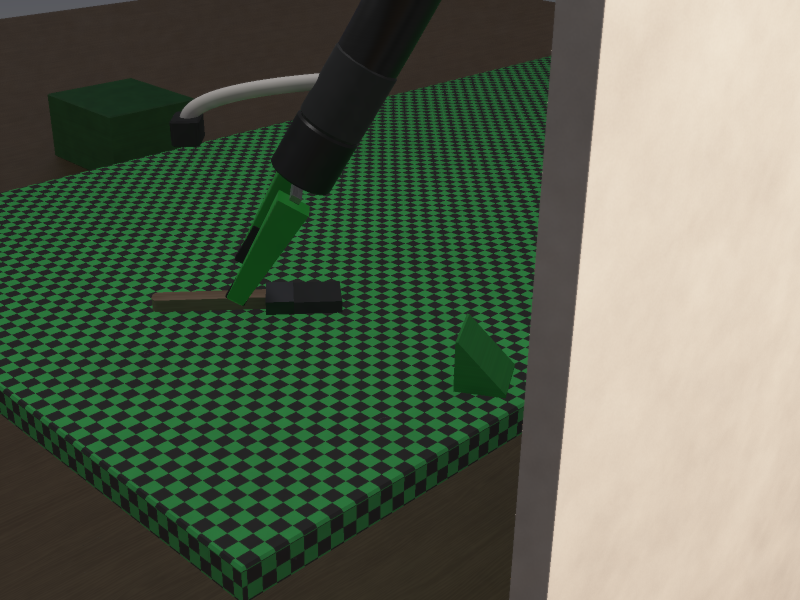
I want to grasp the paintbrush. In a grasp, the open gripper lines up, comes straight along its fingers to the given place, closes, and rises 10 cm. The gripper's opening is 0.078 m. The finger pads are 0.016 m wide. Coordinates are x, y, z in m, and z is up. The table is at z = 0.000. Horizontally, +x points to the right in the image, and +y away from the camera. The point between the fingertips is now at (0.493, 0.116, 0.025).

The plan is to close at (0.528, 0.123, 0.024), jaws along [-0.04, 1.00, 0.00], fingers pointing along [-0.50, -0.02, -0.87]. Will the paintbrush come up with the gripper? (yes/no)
no
